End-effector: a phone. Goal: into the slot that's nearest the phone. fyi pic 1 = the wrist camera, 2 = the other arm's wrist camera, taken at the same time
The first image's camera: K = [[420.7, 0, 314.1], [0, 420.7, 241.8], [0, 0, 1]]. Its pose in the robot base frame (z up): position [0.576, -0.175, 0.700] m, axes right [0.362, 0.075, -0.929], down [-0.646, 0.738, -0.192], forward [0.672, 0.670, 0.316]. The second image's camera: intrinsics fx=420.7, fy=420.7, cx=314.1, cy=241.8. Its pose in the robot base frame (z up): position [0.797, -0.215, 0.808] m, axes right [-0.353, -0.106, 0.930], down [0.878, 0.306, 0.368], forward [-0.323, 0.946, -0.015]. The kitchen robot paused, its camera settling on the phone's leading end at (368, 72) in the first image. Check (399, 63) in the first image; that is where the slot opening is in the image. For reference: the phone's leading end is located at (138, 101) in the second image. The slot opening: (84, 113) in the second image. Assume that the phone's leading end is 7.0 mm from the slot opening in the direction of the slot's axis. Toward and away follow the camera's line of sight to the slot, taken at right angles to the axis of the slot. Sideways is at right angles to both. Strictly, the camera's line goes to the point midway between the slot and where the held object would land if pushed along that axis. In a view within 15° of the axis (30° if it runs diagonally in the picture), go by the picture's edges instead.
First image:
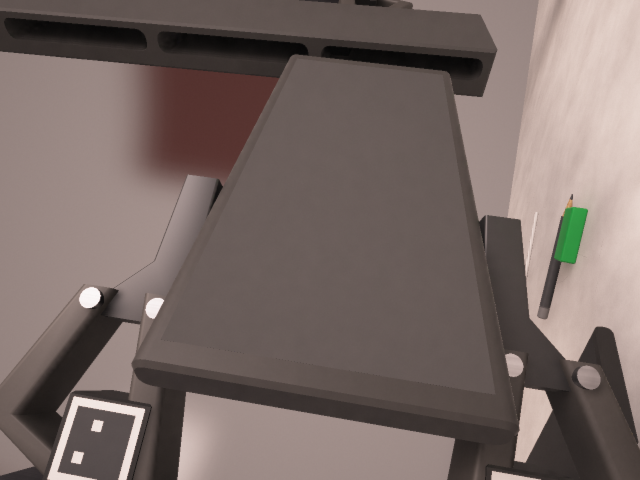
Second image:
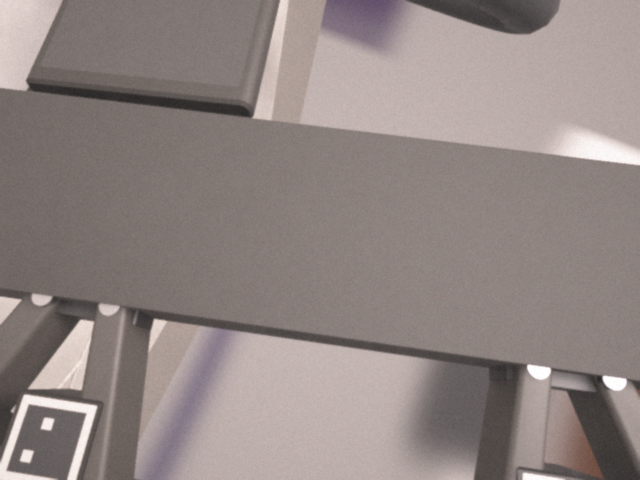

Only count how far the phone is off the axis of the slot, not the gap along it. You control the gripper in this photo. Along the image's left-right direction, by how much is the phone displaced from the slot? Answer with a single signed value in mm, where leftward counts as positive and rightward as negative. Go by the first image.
+12 mm
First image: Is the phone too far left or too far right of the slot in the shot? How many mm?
Left, 12 mm
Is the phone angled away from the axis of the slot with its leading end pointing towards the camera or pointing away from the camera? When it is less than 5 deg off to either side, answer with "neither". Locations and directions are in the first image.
neither
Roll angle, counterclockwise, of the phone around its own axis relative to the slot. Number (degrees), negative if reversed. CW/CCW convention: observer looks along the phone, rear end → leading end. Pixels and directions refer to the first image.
-1
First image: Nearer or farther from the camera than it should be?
farther
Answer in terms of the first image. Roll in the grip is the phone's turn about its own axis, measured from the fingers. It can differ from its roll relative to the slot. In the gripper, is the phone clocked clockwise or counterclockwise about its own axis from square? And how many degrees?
0 deg
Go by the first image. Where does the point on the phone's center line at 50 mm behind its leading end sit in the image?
(358, 134)
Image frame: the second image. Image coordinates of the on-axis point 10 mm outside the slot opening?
(95, 82)
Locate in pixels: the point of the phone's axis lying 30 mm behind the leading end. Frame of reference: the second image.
(166, 19)
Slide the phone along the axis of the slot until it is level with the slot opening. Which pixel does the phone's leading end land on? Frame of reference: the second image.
(131, 122)
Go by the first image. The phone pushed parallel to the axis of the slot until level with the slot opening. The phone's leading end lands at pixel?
(369, 65)
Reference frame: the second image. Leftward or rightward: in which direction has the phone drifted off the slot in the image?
Rightward
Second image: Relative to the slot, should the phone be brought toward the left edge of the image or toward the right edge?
It should be brought toward the left edge.
